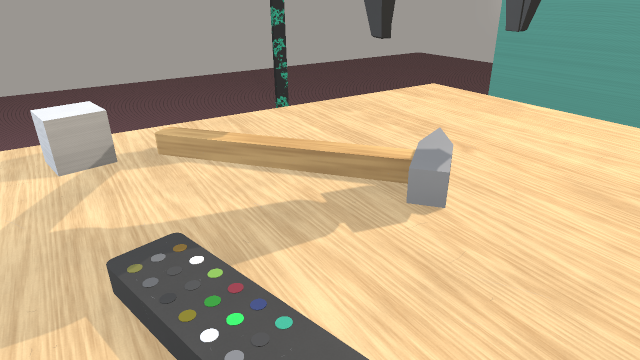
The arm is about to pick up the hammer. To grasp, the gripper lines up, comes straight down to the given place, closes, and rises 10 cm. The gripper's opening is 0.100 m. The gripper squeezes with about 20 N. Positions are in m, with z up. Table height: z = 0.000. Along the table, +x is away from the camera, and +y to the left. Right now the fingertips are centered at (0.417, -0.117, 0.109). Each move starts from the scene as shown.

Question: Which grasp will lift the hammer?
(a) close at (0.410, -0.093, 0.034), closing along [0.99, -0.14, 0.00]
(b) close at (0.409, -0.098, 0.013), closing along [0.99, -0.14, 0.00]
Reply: (b)

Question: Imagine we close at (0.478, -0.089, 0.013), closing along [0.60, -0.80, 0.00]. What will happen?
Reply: A finger hits the hammer on the way in.

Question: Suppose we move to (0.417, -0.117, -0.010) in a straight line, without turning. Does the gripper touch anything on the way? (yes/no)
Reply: yes

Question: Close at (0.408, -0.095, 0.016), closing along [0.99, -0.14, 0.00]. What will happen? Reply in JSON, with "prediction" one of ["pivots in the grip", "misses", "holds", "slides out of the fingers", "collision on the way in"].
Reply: {"prediction": "holds"}

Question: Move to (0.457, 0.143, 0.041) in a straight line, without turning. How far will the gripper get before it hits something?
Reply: About 0.255 m

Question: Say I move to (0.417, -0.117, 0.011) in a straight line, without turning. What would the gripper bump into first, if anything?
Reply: Nothing

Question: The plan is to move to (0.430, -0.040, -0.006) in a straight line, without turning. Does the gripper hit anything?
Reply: Yes.
